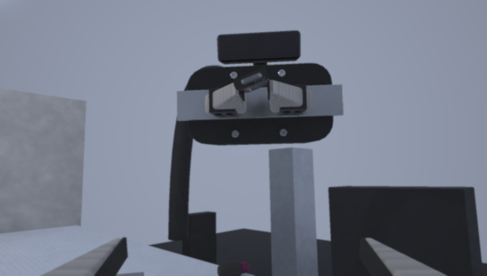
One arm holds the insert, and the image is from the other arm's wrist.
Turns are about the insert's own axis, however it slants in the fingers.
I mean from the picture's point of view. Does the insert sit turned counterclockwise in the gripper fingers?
yes

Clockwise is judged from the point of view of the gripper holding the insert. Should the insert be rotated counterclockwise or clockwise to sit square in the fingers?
counterclockwise

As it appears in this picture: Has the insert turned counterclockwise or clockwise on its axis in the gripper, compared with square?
counterclockwise

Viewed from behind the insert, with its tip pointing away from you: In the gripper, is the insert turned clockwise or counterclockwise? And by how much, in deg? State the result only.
20 degrees clockwise
